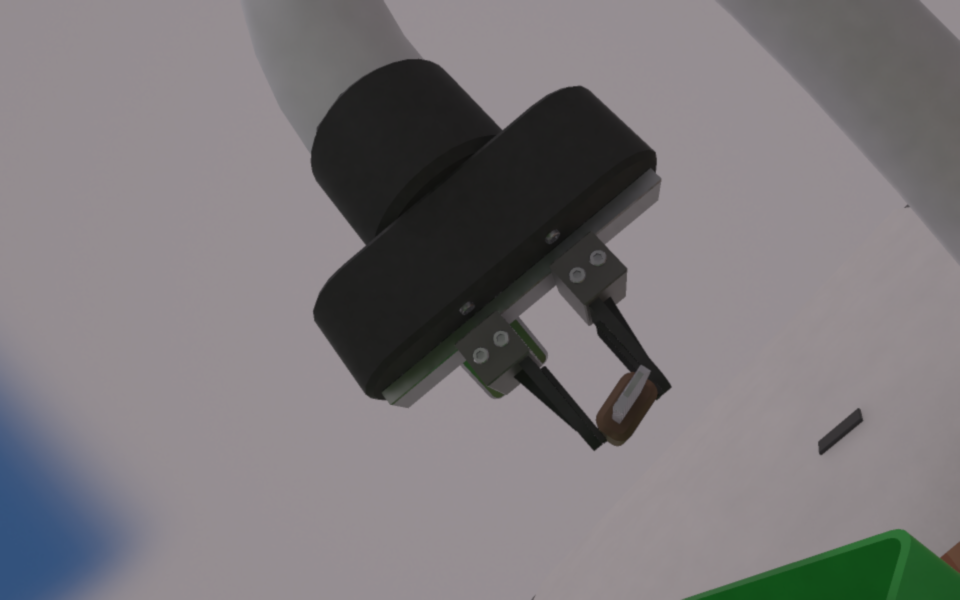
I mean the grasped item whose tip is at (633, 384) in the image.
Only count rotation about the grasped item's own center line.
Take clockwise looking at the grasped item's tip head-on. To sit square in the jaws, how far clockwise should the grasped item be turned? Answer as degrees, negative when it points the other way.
16

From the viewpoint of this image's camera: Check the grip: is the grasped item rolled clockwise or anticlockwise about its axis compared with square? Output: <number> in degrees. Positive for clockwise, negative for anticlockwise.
-16

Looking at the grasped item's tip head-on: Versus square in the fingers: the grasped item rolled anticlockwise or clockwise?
anticlockwise

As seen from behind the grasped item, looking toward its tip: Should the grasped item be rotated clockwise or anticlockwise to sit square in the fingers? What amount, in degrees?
anticlockwise, 16°
